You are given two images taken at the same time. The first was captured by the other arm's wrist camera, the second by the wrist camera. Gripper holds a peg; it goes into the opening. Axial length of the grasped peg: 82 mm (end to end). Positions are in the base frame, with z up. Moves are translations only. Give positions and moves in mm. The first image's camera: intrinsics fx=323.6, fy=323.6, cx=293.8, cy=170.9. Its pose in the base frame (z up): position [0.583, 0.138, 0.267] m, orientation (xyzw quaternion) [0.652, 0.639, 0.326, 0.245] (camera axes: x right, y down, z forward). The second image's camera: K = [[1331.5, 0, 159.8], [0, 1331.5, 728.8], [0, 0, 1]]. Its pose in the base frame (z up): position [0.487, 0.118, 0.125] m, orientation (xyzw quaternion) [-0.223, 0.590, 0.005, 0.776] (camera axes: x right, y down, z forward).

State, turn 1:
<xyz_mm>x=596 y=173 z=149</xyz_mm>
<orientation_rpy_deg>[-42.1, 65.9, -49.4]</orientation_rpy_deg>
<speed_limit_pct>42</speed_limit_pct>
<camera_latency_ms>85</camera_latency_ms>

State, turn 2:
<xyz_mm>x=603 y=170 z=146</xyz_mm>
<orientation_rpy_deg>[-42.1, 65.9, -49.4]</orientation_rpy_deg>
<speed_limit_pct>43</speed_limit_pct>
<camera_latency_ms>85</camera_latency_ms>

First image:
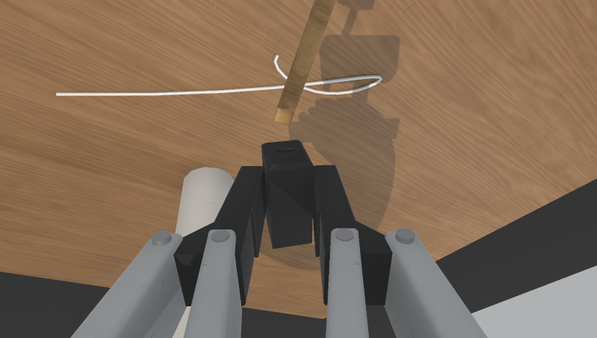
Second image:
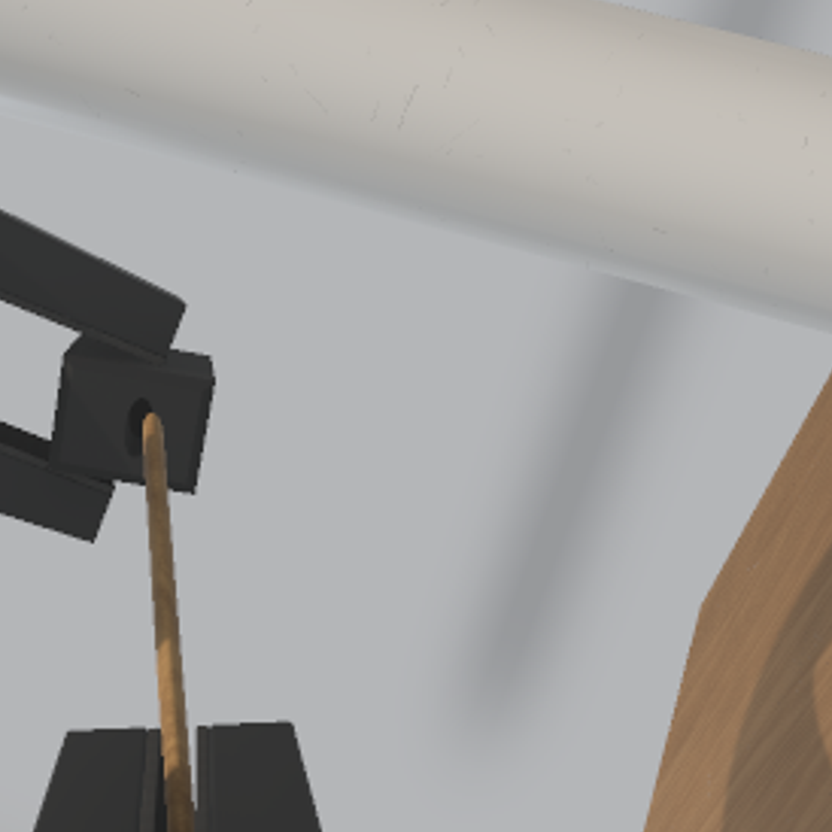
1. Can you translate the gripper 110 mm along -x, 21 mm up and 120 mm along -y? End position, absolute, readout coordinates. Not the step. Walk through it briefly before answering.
Now at x=603 y=170 z=146
Move by x=-110 y=-120 z=21
x: 603 - 110 = 493
y: 170 - 120 = 50
z: 146 + 21 = 167
Answer: x=493 y=50 z=167

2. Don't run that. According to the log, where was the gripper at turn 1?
x=596 y=173 z=149

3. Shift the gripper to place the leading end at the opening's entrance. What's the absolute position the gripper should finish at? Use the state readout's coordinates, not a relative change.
x=612 y=171 z=151

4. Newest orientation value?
[-42.1, 65.9, -49.4]
